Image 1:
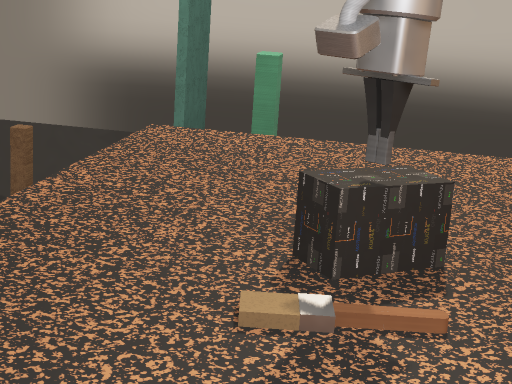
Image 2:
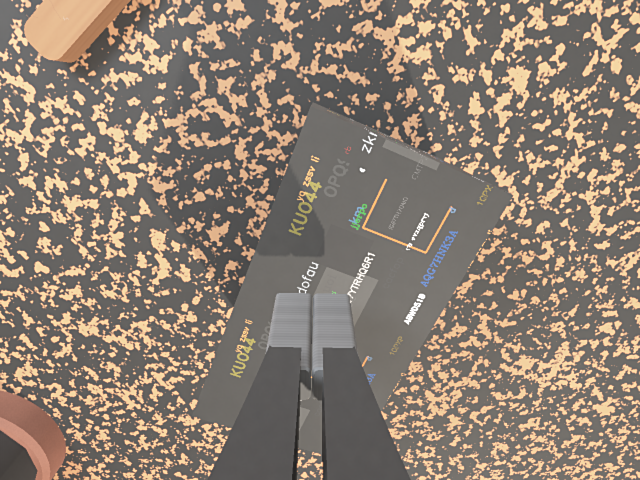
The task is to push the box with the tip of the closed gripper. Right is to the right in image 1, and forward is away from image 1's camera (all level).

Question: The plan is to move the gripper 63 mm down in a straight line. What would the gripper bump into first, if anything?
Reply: The box
